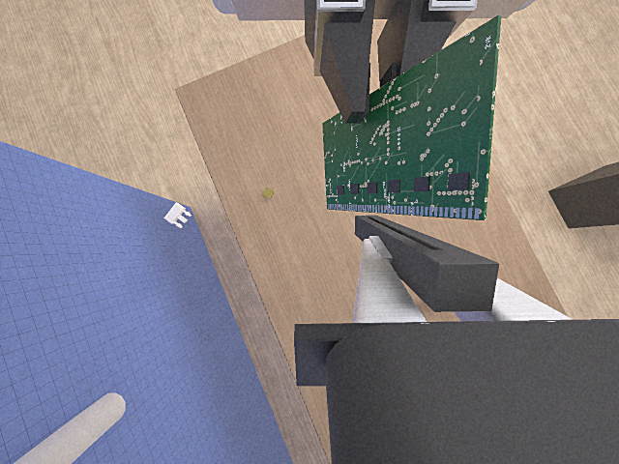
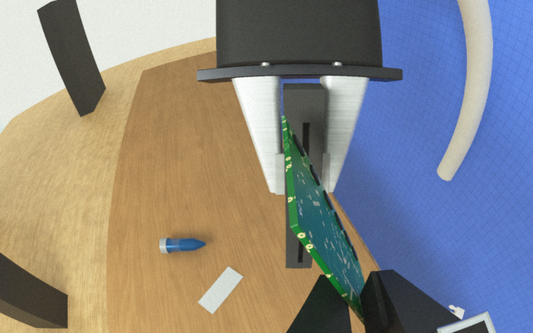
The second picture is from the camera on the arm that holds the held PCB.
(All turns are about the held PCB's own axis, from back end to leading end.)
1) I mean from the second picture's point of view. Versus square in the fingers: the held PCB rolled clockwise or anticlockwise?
anticlockwise
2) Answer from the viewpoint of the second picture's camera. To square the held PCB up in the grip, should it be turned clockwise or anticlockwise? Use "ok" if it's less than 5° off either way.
clockwise
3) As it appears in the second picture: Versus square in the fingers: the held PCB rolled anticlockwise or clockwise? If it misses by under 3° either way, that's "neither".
anticlockwise
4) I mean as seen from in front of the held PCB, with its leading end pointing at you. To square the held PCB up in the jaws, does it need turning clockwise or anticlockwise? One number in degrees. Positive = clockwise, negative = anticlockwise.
-27
